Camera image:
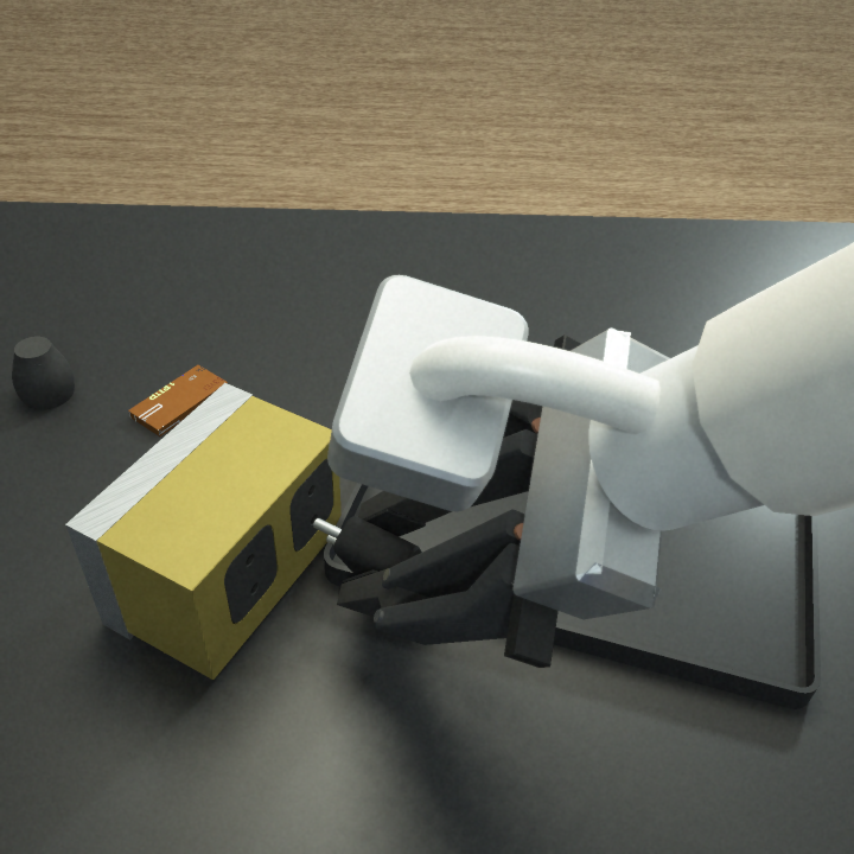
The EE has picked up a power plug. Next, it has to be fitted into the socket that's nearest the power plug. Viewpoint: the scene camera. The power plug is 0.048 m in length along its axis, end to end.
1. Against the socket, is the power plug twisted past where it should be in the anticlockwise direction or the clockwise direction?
anticlockwise

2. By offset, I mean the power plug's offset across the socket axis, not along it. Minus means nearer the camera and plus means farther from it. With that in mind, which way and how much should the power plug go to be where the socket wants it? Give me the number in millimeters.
+4.4 mm

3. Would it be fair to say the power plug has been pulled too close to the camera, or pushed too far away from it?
pulled

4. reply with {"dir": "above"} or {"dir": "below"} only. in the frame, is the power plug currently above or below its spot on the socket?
{"dir": "below"}
